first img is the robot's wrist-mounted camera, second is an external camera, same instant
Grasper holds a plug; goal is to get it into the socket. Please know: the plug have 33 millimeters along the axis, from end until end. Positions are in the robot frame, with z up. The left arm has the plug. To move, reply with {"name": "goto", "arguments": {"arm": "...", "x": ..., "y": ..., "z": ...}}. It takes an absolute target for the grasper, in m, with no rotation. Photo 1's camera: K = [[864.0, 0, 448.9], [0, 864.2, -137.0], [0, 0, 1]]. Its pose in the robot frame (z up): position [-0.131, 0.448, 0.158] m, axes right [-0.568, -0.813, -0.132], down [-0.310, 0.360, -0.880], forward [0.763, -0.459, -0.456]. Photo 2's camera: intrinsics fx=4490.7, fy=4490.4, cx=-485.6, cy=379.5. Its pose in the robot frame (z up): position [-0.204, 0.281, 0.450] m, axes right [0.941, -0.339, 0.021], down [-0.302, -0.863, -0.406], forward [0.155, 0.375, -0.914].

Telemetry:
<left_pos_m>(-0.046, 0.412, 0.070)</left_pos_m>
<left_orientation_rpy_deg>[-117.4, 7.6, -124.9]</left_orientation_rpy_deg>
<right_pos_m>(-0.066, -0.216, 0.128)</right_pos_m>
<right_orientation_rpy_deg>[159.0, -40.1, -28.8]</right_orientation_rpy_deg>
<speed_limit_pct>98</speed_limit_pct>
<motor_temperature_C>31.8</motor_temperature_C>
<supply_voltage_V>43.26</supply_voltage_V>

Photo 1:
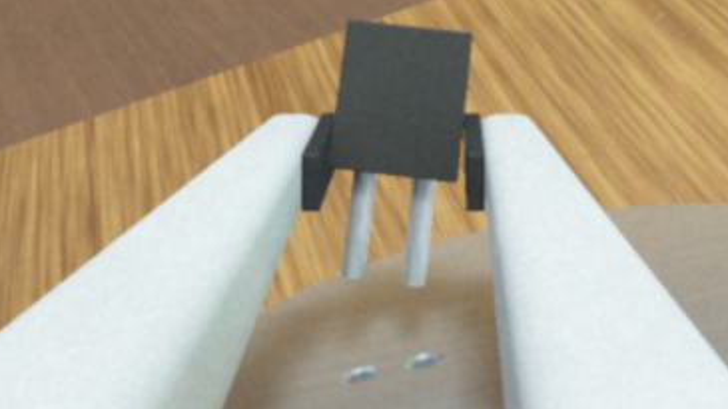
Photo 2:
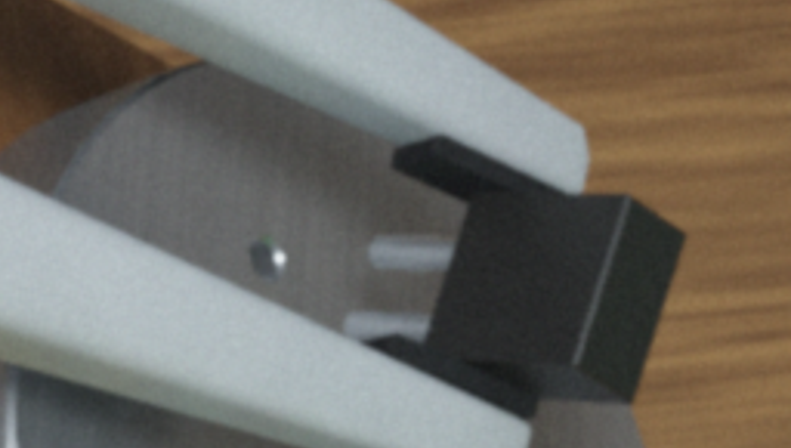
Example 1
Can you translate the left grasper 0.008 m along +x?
{"name": "goto", "arguments": {"arm": "left", "x": -0.038, "y": 0.412, "z": 0.070}}
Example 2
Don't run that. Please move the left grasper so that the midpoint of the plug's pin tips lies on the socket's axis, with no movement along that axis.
{"name": "goto", "arguments": {"arm": "left", "x": -0.049, "y": 0.414, "z": 0.073}}
